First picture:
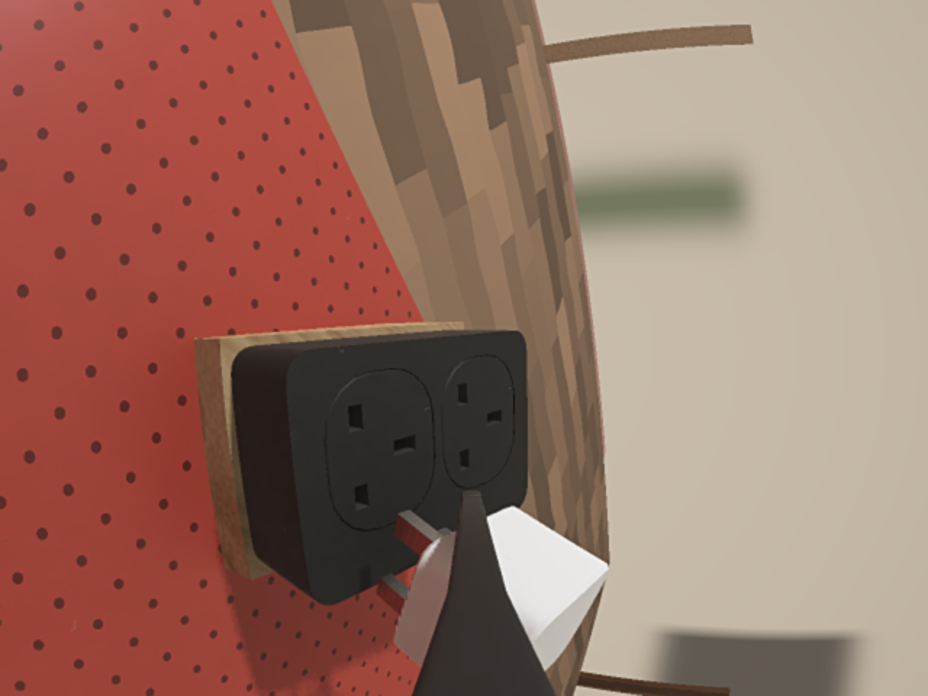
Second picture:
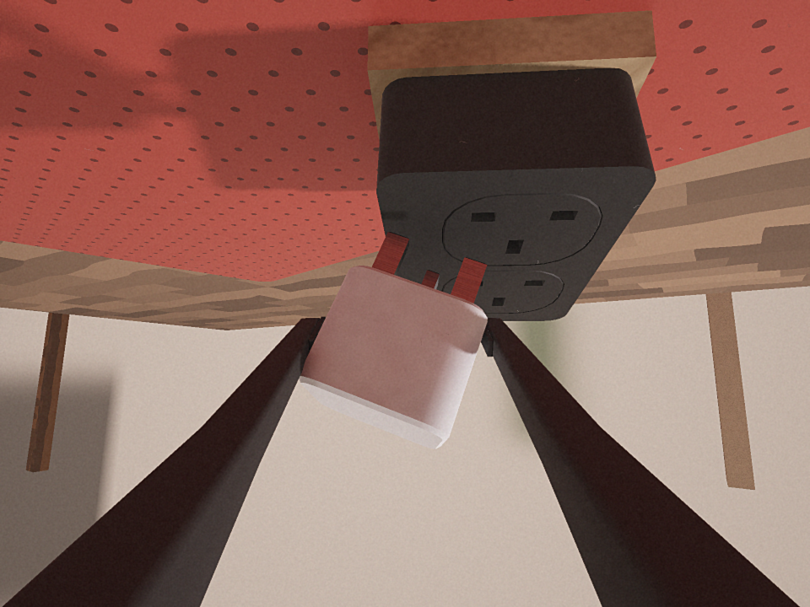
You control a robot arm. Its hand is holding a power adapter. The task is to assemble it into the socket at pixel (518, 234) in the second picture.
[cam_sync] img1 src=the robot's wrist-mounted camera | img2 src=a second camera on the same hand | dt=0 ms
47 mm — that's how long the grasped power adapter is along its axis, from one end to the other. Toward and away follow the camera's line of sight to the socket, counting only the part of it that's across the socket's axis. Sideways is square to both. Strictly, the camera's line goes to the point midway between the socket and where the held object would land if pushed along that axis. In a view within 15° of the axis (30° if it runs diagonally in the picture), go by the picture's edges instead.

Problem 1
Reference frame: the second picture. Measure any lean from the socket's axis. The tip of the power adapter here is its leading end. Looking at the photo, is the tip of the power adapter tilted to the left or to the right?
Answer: To the right.

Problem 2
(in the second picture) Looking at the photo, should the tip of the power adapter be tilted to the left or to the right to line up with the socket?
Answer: To the left.

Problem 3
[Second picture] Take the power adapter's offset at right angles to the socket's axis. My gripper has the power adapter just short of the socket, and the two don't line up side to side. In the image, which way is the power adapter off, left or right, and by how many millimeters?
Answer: Left, 24.7 mm

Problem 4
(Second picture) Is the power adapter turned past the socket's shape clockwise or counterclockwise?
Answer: clockwise

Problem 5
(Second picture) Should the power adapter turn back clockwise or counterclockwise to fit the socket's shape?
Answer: counterclockwise

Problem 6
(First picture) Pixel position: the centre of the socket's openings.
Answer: [385, 450]

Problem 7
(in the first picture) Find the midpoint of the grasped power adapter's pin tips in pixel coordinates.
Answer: [415, 542]

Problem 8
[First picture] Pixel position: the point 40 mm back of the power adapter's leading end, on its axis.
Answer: [530, 629]

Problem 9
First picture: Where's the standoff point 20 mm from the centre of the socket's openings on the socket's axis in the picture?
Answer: [438, 464]

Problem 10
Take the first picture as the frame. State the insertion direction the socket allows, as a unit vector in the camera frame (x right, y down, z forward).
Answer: [-0.77, -0.03, 0.64]

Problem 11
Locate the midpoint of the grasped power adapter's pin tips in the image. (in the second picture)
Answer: [434, 265]

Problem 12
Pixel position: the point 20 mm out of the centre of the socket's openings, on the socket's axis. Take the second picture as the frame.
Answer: [523, 295]

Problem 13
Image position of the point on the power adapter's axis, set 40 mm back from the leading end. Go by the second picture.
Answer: [383, 393]

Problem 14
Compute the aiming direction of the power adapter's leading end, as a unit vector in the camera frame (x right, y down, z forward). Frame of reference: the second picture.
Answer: [0.36, -0.86, 0.36]

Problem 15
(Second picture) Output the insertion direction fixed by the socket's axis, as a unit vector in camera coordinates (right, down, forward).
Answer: [0.03, -0.91, 0.41]

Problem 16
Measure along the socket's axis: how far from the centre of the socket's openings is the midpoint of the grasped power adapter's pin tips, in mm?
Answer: 10.4 mm

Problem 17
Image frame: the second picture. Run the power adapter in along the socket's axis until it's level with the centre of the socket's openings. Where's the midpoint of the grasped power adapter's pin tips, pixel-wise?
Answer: [434, 235]

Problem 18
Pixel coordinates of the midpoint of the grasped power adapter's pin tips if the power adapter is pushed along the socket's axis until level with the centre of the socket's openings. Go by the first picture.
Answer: [390, 532]
